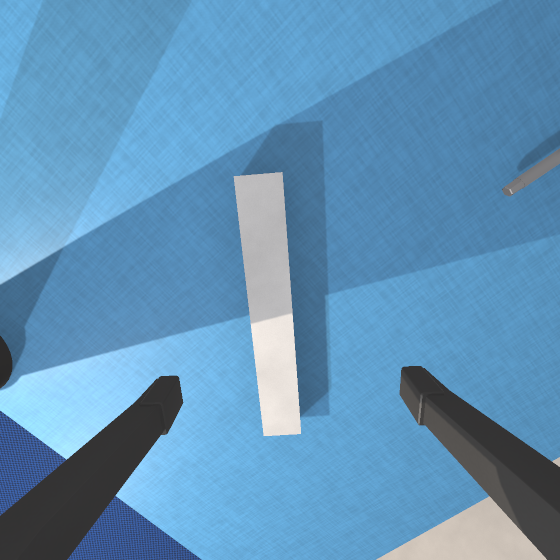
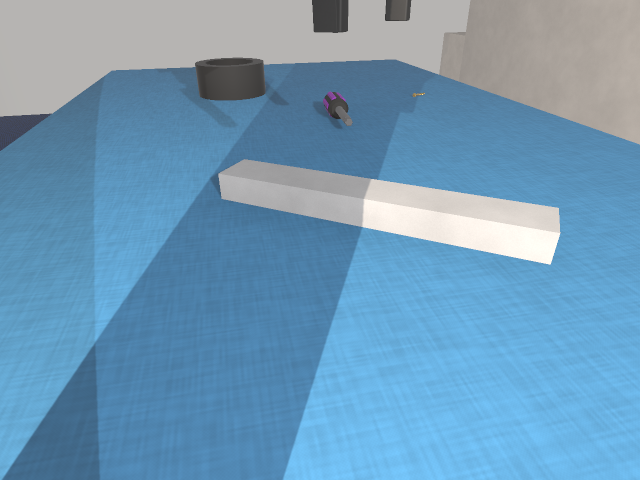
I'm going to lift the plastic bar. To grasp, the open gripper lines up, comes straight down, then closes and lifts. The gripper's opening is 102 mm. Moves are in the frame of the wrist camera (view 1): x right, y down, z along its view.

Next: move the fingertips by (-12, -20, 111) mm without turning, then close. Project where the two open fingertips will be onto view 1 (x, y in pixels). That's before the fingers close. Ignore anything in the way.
(213, 315) and (329, 310)

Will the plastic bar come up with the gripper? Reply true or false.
true

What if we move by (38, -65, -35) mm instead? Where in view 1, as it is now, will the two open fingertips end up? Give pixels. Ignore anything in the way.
(255, 240) and (559, 226)

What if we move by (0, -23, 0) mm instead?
(181, 339) and (399, 330)

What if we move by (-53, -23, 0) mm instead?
(68, 340) and (284, 331)

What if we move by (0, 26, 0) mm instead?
(181, 444) and (399, 437)
